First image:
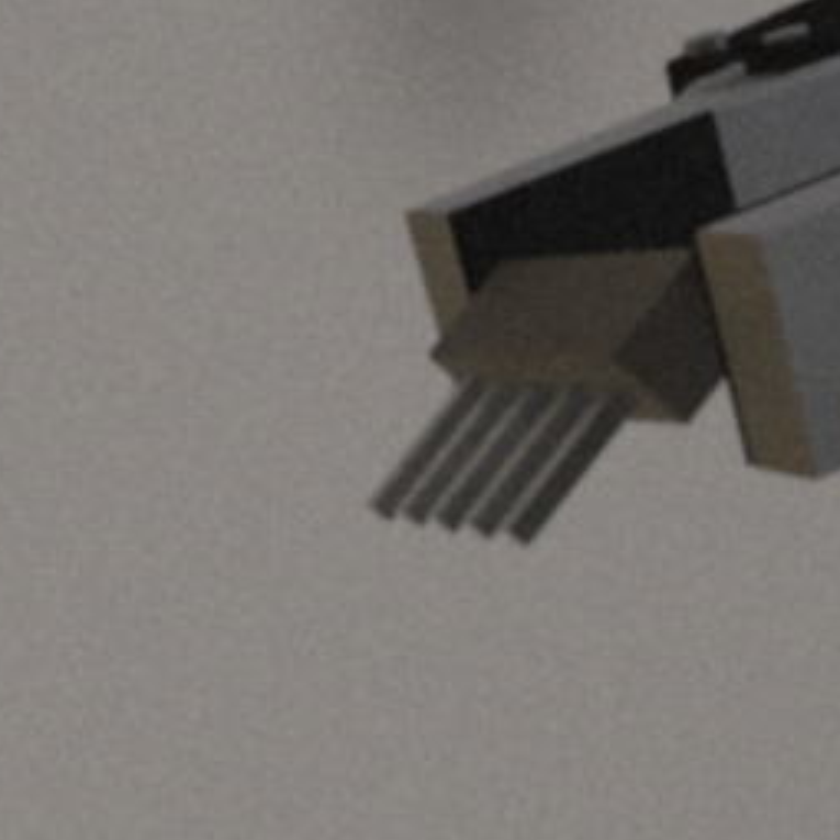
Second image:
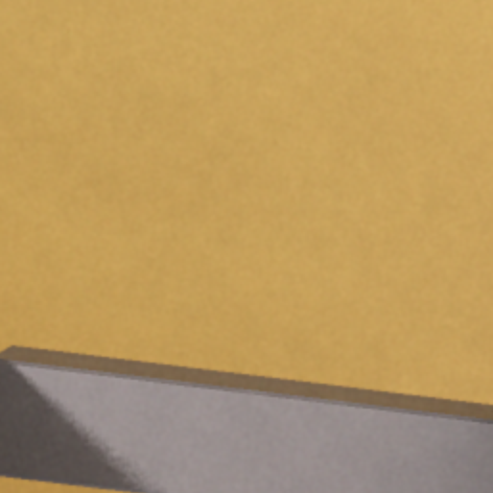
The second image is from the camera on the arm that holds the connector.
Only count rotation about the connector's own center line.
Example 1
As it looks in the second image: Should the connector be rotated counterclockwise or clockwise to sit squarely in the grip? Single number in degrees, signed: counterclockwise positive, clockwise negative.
7
